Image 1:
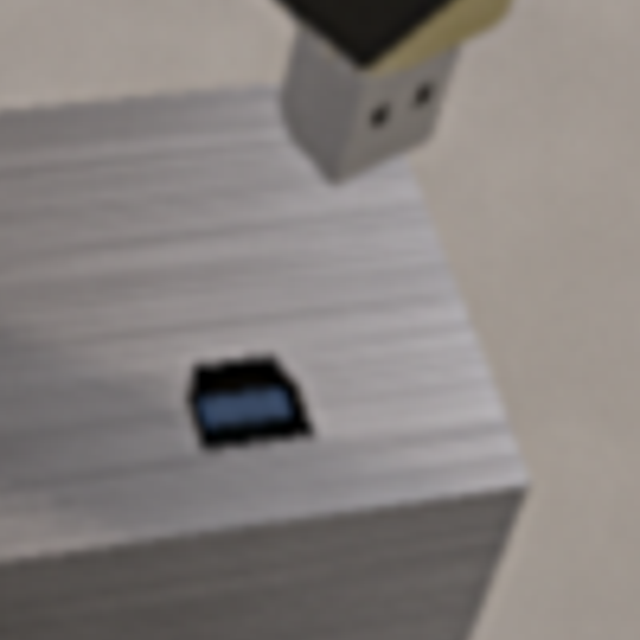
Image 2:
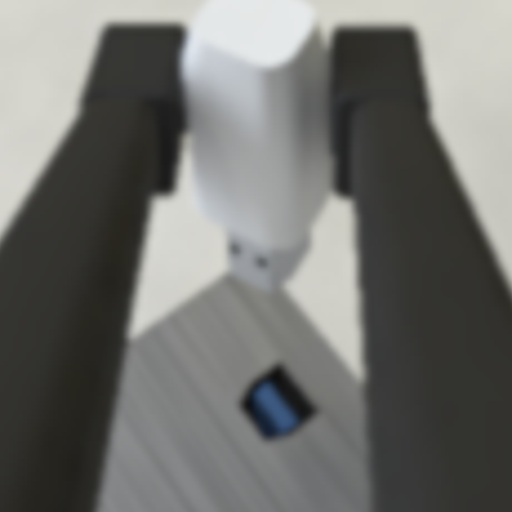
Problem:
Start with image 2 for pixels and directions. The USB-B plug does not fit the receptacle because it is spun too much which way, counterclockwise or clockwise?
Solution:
counterclockwise

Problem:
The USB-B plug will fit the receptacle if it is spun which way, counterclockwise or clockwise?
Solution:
clockwise

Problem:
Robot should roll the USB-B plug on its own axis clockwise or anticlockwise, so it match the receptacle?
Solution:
clockwise

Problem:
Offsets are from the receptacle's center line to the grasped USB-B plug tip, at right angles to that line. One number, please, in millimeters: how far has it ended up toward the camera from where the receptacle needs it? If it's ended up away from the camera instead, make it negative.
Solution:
-3 mm

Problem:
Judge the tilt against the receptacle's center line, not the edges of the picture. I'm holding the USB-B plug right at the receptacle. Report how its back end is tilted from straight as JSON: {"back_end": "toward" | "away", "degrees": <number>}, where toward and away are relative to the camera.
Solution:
{"back_end": "away", "degrees": 2}

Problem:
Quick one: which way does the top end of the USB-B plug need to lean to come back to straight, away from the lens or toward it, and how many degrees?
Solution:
Toward the lens, 2°

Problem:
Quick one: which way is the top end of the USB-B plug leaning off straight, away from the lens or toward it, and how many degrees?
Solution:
Away from the lens, 2°
